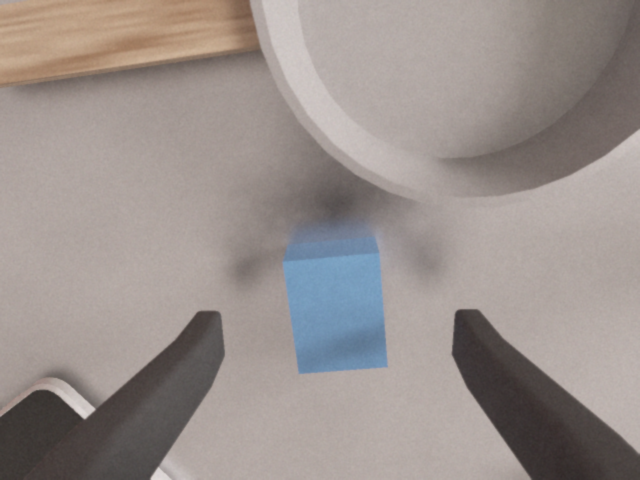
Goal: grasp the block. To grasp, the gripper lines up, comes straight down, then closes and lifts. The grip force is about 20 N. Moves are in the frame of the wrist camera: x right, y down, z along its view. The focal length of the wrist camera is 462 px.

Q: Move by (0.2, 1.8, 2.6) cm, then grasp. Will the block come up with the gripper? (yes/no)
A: yes
